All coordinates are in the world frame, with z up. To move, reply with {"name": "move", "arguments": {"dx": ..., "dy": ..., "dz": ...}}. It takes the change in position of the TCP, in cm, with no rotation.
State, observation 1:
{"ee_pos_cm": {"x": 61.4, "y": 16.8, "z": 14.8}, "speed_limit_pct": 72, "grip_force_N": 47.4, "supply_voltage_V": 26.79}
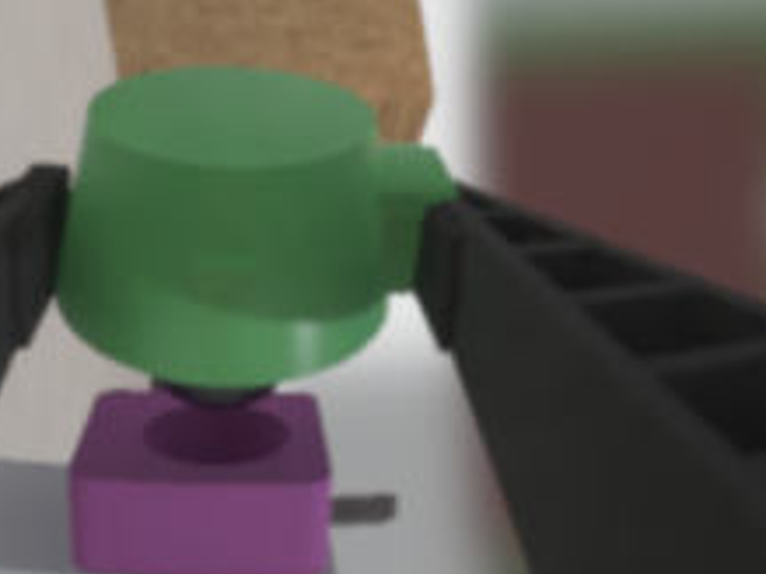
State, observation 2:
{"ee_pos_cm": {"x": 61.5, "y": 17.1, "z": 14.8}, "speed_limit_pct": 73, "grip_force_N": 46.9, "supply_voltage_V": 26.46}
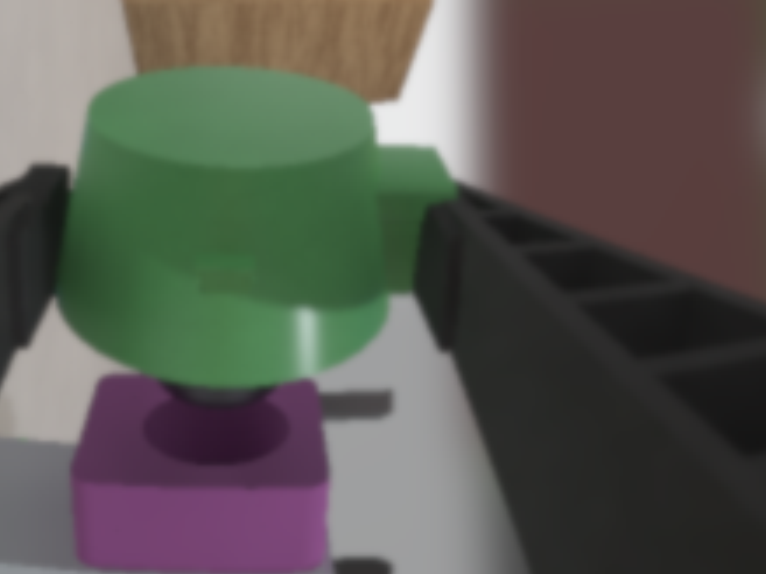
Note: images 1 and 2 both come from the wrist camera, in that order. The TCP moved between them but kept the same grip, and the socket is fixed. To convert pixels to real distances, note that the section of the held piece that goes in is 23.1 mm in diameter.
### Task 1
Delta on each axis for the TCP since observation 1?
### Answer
{"x": 0.1, "y": 0.3, "z": 0.0}
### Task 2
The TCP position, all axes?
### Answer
{"x": 61.5, "y": 17.1, "z": 14.8}
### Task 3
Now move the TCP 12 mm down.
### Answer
{"name": "move", "arguments": {"dx": 0.0, "dy": 0.0, "dz": -1.2}}
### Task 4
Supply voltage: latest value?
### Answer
26.46 V
